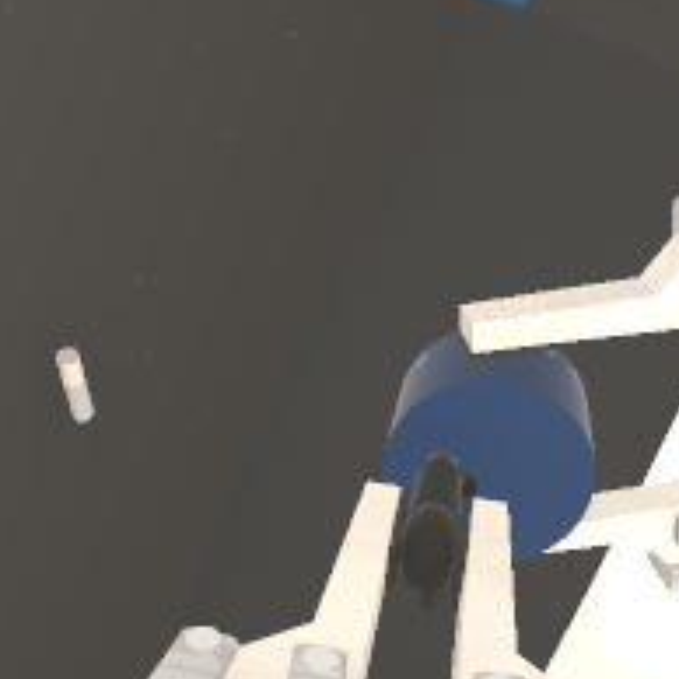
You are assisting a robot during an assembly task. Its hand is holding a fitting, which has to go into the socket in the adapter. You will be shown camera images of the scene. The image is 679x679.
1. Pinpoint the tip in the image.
(442, 462)

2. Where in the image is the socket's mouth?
(460, 486)

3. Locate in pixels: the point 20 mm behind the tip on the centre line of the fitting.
(433, 520)

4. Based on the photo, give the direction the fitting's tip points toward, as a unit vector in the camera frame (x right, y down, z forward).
[0.06, -0.49, 0.87]

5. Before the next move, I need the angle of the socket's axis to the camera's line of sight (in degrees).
31.2

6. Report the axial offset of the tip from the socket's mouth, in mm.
1

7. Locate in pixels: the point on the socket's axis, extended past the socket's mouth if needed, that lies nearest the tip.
(459, 490)

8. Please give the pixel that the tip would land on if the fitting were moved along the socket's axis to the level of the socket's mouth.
(442, 458)

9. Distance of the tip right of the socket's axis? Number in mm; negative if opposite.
-4

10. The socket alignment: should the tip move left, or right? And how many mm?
4 mm right

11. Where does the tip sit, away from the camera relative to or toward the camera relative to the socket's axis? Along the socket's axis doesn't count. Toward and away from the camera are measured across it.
Toward

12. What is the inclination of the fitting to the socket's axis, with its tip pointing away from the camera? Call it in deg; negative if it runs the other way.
0.0

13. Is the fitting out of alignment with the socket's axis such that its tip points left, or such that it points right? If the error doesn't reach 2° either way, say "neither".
neither

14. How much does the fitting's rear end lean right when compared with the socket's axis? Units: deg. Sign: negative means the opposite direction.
0.0
